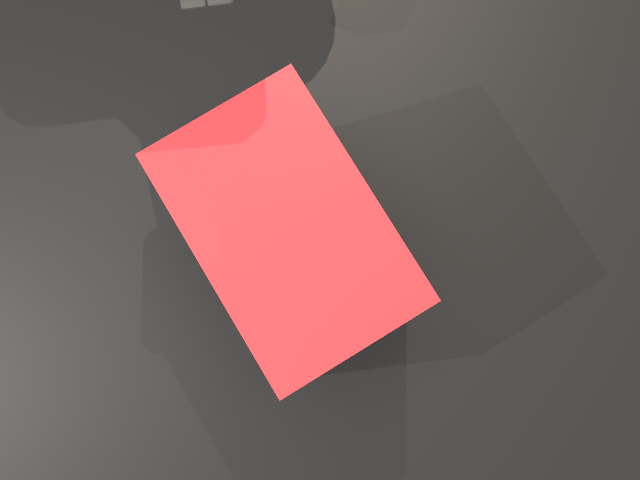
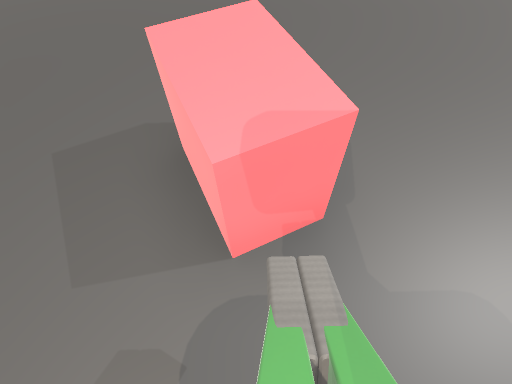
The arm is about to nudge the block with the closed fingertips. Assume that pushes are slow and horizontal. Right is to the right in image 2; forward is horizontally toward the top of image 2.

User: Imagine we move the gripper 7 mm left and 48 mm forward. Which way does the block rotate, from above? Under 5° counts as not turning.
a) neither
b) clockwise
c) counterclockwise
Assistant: a

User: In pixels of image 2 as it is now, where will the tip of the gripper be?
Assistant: (267, 148)
